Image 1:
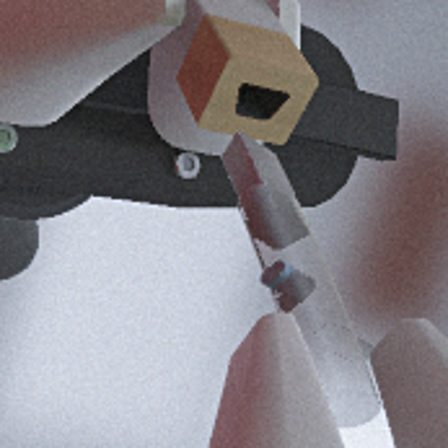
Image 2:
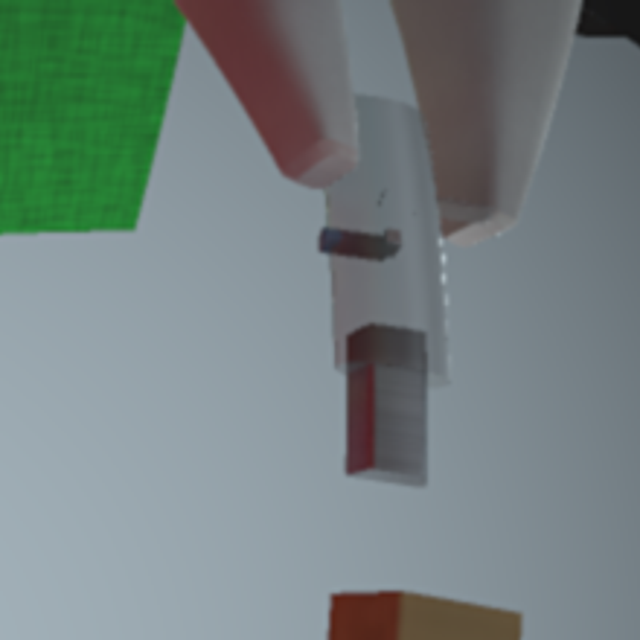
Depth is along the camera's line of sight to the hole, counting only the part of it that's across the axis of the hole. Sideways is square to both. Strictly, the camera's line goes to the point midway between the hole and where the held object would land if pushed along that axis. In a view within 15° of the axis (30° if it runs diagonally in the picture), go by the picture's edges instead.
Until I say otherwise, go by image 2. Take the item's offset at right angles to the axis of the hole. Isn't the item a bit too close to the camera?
Yes
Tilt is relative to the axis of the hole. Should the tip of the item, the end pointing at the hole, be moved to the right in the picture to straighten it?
Yes
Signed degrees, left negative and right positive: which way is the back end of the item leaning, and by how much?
+2°
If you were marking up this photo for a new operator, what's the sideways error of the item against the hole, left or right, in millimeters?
Left, 3.0 mm
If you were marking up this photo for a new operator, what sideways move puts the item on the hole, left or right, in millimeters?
Right, 3.0 mm
